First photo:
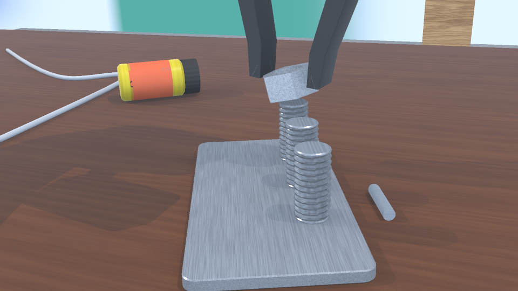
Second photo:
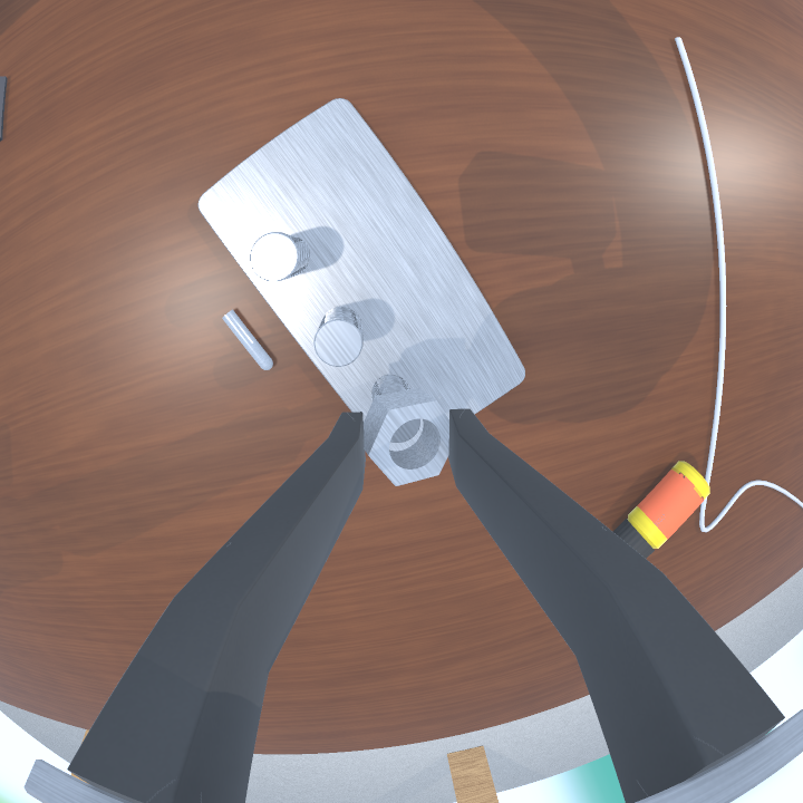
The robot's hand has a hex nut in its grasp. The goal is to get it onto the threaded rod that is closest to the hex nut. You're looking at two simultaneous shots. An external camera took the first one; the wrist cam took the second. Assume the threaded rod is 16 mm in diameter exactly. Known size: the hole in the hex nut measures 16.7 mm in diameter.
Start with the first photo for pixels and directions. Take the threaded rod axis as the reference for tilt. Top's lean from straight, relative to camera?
5° away from the camera.
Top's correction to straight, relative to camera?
5° toward the camera.
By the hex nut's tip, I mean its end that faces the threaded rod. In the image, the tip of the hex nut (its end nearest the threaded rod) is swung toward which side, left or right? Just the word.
right
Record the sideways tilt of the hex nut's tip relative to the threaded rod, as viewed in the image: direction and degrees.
Right, 13°
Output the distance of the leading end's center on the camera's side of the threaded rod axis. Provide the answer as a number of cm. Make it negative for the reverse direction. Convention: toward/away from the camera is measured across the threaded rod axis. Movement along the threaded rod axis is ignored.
0.0
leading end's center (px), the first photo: (293, 94)
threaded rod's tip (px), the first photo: (293, 101)
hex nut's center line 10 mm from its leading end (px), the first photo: (288, 76)
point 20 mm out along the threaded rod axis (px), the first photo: (293, 64)
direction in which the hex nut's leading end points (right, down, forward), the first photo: [0.25, 0.94, 0.24]
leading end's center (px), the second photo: (399, 428)
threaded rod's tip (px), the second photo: (398, 423)
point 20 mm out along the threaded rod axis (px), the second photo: (405, 450)
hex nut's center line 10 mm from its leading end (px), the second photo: (411, 440)
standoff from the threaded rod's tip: 0.4 cm
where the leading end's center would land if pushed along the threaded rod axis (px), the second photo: (398, 423)
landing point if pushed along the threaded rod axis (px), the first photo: (293, 101)
